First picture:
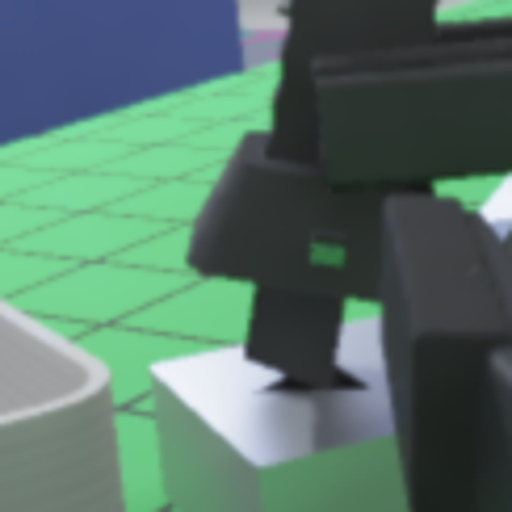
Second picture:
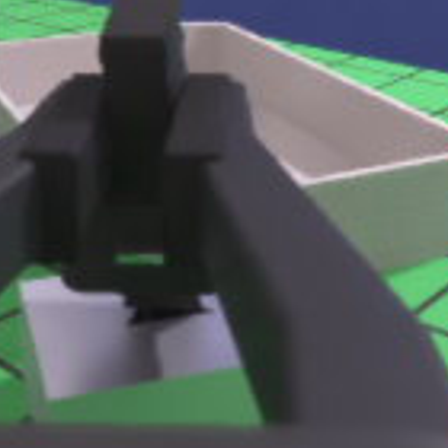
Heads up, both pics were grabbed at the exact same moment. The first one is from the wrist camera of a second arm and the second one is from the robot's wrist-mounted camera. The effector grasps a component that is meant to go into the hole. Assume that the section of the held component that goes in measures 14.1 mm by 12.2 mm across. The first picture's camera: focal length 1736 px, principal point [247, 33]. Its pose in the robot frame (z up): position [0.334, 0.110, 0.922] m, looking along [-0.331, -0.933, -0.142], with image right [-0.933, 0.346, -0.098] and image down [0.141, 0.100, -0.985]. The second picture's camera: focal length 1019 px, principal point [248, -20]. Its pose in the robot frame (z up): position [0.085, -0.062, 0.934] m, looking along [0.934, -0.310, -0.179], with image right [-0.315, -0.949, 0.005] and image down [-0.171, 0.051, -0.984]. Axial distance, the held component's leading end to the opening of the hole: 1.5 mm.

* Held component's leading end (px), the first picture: [300, 369]
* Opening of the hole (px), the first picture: [316, 378]
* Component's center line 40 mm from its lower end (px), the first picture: [349, 85]
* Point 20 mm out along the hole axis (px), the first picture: [302, 236]
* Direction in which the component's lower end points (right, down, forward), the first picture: [-0.16, 0.97, 0.17]
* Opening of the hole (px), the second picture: [164, 306]
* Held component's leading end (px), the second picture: [165, 293]
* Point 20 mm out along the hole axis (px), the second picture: [163, 204]
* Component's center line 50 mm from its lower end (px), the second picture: [145, 58]
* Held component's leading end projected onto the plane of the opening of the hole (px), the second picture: [165, 301]
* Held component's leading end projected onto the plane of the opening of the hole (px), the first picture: [301, 380]
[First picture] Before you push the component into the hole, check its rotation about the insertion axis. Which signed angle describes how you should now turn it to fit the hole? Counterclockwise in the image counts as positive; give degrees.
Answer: +23°
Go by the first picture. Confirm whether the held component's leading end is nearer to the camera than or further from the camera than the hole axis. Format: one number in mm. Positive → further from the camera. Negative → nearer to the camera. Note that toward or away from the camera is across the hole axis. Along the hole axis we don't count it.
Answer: +0.1
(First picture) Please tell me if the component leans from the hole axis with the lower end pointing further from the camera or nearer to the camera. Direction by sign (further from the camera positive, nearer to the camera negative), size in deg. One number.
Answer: +2
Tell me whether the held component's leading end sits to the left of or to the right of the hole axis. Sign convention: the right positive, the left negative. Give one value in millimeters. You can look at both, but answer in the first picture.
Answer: -2.0
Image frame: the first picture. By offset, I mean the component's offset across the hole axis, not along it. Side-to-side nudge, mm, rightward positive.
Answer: 2.0 mm
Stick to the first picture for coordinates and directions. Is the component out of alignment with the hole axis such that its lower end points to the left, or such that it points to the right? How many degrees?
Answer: Left, 15 degrees
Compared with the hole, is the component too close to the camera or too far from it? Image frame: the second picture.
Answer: Too far
